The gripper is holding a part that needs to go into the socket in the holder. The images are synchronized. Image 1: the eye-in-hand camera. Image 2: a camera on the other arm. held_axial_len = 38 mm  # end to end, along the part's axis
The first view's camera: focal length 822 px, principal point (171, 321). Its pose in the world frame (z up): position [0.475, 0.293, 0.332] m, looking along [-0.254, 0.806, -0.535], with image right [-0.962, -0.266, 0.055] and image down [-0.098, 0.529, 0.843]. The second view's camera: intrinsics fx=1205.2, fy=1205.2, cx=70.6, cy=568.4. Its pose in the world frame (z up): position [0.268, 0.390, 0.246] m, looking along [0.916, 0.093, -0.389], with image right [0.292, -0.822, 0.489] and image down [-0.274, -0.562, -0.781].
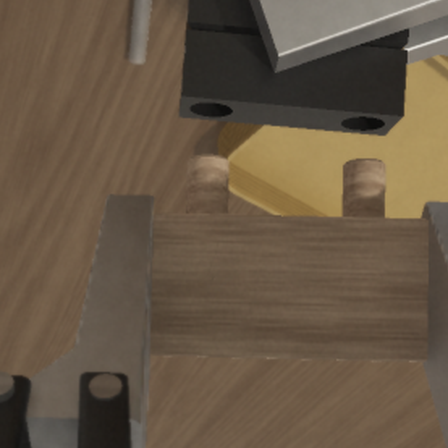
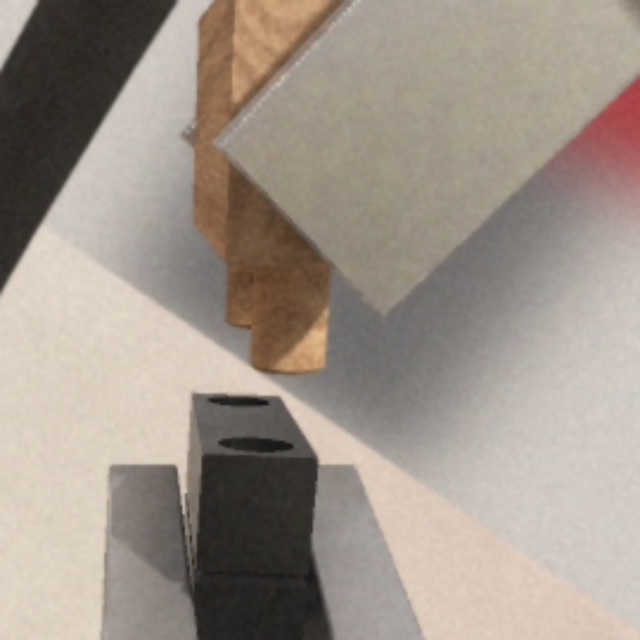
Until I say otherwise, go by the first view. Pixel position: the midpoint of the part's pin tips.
(286, 160)
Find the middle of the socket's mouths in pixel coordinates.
(287, 116)
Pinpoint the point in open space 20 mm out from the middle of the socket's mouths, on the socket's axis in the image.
(280, 217)
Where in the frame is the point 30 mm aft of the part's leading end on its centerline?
(283, 315)
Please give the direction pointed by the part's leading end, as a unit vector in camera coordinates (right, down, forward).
[0.02, -1.00, 0.04]
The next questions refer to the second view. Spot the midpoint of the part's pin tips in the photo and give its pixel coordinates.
(269, 345)
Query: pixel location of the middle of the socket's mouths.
(246, 420)
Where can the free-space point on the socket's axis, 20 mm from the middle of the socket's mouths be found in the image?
(258, 253)
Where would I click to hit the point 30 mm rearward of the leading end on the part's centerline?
(283, 77)
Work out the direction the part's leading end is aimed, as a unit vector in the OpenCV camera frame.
[0.00, 0.94, 0.35]
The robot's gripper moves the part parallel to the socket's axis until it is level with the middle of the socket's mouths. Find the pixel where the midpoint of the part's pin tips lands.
(263, 421)
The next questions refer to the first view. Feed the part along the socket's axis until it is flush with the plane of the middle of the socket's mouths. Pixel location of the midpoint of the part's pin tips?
(289, 113)
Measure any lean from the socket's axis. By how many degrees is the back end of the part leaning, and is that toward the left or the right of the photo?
3°, toward the right.
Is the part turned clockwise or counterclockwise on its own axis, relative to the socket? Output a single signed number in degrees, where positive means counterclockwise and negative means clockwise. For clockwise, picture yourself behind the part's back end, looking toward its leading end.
2
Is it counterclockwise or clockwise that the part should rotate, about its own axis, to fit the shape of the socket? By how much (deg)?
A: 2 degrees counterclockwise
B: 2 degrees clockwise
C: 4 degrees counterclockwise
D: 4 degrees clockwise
B
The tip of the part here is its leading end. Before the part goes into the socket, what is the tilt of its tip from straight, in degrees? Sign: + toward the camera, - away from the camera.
+2°
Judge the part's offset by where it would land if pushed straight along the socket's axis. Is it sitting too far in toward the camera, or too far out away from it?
Too far in toward the camera
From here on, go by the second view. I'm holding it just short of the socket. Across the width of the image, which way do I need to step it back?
To the left.
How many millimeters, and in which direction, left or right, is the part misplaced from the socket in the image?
2.1 mm, right
